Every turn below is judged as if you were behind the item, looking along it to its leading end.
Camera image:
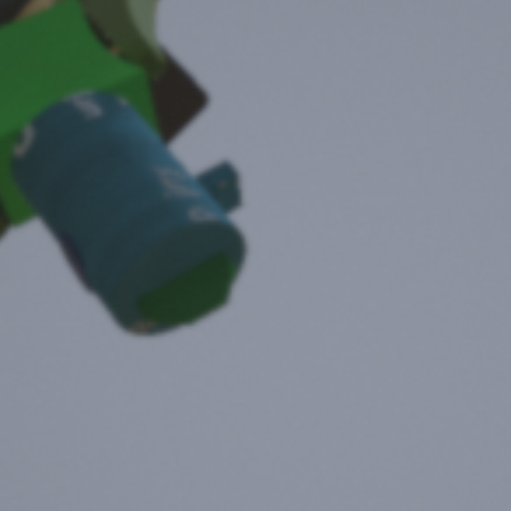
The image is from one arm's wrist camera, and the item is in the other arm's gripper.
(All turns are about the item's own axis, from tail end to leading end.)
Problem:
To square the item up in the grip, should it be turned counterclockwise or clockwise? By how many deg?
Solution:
25.6° clockwise
